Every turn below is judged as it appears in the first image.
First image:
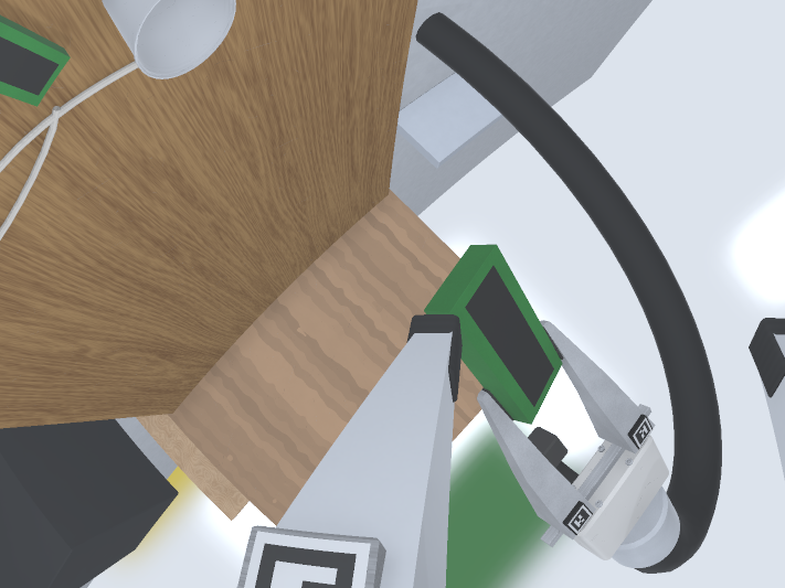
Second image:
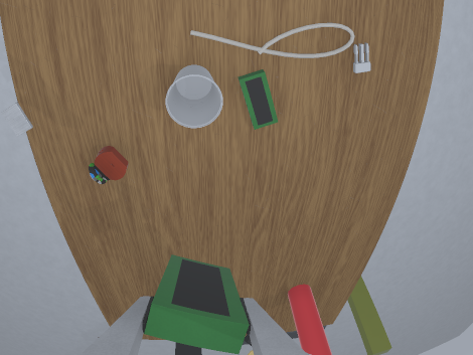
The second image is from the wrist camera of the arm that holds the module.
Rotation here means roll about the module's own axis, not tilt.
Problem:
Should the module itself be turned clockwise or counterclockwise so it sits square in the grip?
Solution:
Clockwise
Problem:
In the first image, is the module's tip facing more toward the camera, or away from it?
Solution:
Toward
